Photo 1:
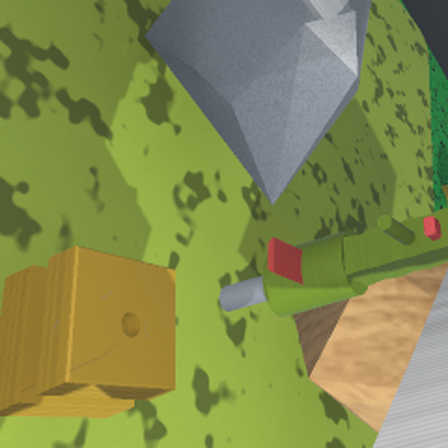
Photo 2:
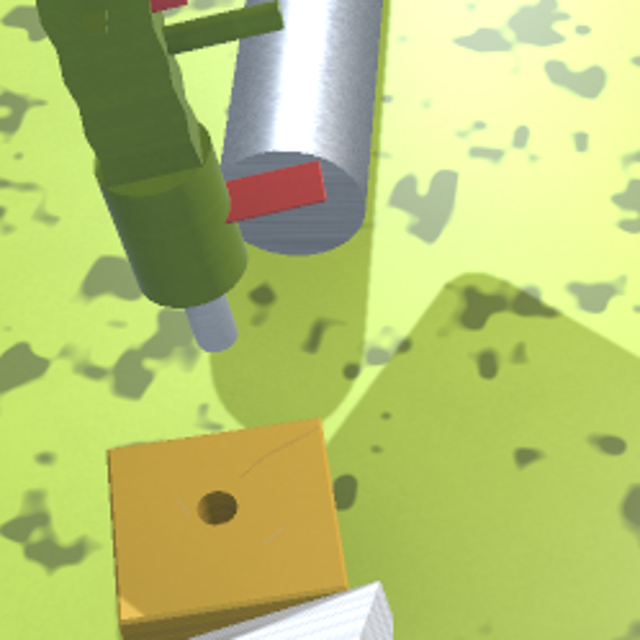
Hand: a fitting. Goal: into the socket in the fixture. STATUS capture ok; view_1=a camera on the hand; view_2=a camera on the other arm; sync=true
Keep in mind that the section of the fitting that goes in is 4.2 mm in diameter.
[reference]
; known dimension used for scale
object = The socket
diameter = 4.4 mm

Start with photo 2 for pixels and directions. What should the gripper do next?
Tilt the fitting's rear end 6° right and 5° toward the camera, pivoting on its tip. Move the fitting 4 mm left and 4 mm toward the camera. Then guide it straight in.
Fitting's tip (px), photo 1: (226, 299)
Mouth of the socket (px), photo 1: (130, 324)
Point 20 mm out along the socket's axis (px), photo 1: (223, 284)
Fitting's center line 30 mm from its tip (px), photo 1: (390, 252)
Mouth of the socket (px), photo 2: (217, 508)
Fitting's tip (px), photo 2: (217, 337)
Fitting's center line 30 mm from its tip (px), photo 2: (132, 99)
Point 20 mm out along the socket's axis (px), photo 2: (192, 395)
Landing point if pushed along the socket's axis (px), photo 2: (243, 472)
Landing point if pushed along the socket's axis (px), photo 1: (115, 346)
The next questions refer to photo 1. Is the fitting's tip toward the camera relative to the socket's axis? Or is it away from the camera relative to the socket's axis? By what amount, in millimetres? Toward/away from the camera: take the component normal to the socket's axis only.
Toward, 5 mm
